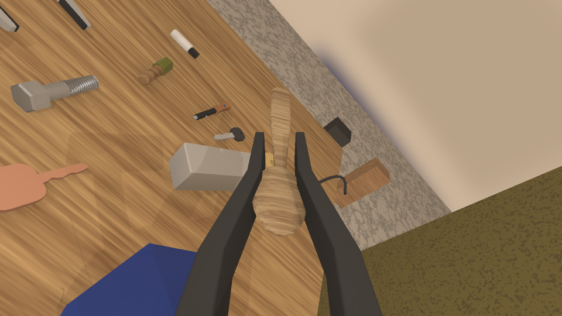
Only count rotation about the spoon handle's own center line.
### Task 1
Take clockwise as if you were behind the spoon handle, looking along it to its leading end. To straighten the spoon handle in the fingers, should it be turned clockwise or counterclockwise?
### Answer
Counterclockwise
